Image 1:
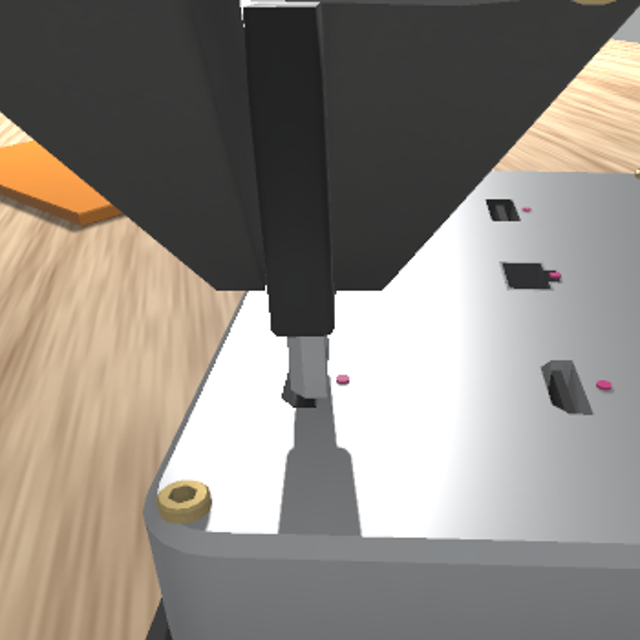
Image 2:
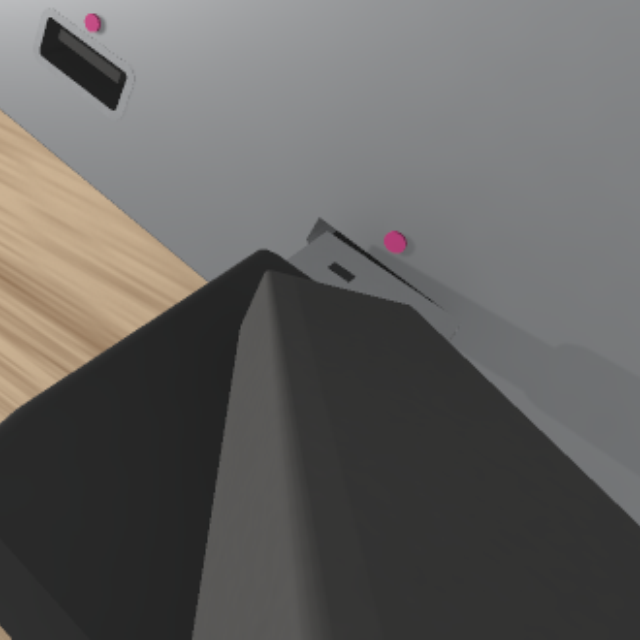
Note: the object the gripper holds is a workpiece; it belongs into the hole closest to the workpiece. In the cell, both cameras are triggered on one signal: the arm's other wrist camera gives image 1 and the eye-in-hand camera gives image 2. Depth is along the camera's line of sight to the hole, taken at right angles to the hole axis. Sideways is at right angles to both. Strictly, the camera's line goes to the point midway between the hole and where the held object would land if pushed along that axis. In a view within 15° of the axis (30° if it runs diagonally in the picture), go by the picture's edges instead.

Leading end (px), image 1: x=311, y=373
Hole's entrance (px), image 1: x=303, y=379
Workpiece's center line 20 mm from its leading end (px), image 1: x=300, y=219
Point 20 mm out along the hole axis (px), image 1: x=295, y=231
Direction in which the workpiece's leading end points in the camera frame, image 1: [0.01, 0.84, 0.53]
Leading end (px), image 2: x=382, y=292
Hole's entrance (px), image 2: x=369, y=281
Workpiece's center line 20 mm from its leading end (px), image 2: x=261, y=405
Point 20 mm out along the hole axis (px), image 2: x=259, y=388
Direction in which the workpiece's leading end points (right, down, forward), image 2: [0.61, -0.29, 0.74]
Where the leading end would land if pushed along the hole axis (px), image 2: x=391, y=283
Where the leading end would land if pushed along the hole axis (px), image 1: x=311, y=386
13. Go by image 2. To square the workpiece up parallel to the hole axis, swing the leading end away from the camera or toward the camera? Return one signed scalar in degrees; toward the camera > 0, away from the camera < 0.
-1
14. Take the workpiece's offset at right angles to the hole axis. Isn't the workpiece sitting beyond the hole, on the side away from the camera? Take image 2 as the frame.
No
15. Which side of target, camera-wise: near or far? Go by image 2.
Near.
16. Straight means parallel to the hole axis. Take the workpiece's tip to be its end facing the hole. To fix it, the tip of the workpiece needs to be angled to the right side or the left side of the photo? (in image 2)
It needs to be angled to the left side.
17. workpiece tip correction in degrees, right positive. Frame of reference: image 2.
-2
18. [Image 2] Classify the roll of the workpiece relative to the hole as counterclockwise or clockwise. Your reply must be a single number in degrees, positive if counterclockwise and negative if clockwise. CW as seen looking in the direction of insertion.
4
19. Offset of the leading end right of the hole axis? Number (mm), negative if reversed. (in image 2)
1.5
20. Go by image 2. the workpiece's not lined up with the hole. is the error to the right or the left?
to the right
